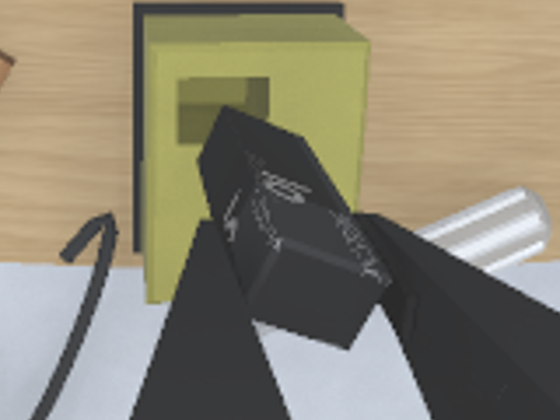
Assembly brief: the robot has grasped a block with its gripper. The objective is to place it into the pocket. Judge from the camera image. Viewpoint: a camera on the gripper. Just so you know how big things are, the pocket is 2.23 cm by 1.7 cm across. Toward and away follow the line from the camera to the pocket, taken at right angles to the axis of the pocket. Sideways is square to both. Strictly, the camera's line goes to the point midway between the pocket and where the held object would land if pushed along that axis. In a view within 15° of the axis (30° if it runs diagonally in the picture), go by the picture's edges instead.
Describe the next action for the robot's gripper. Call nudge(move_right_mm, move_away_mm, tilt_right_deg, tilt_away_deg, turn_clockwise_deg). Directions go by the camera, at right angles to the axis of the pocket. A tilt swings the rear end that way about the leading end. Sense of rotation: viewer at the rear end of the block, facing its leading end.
nudge(-2.2, -0.4, 0, 0, -23)
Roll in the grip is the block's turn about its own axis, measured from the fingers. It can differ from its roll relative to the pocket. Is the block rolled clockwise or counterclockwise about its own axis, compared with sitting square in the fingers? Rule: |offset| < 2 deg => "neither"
clockwise
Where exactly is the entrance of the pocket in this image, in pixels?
[223, 111]
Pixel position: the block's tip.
[249, 147]
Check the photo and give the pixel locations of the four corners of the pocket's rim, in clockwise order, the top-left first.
[177, 77], [270, 77], [267, 144], [176, 145]
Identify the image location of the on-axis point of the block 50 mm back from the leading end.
[296, 252]
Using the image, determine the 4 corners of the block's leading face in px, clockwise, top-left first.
[225, 108], [296, 137], [273, 185], [201, 157]
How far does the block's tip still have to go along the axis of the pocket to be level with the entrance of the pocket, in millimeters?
Unclear at this size: roughly 10 to 32 mm. A closer look would help.
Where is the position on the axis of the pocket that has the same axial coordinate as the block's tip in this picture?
[239, 150]
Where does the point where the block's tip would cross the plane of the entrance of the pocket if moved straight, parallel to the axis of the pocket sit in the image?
[232, 109]
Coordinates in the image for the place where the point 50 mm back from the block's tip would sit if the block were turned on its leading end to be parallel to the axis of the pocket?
[296, 252]
